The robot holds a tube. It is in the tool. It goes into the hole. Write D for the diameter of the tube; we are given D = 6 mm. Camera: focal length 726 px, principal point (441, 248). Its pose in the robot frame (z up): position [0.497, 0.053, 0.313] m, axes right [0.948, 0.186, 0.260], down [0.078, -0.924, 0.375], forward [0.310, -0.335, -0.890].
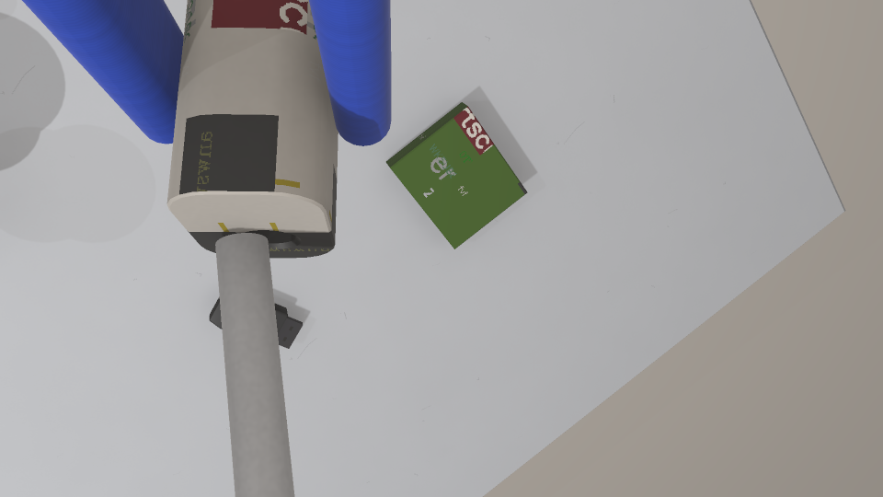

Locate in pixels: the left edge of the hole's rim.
(241, 238)
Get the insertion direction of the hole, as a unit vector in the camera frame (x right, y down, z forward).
[-0.02, -0.96, 0.29]
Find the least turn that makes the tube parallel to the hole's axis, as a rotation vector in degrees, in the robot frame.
[6, -5, -6]
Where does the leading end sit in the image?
(241, 242)
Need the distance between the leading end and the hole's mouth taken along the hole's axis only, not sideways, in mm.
1
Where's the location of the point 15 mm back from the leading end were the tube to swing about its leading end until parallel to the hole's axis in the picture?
(233, 370)
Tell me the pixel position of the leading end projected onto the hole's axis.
(268, 247)
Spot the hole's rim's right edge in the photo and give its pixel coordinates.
(296, 241)
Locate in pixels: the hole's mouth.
(269, 240)
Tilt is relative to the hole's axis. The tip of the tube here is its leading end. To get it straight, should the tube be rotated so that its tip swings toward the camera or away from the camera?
Toward the camera
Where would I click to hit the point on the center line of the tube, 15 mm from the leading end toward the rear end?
(253, 366)
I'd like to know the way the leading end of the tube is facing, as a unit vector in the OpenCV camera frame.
[-0.18, -0.93, 0.33]
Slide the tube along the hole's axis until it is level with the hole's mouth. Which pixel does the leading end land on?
(242, 235)
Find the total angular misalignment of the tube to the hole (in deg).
9.7
